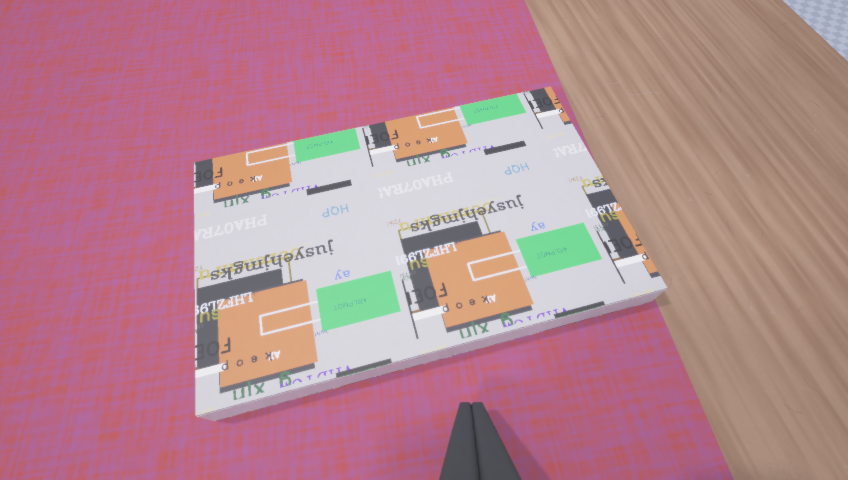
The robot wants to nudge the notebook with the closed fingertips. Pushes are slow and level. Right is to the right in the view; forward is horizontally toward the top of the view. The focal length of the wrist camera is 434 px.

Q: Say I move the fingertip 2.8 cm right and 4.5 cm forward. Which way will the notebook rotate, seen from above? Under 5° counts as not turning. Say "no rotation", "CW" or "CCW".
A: CCW
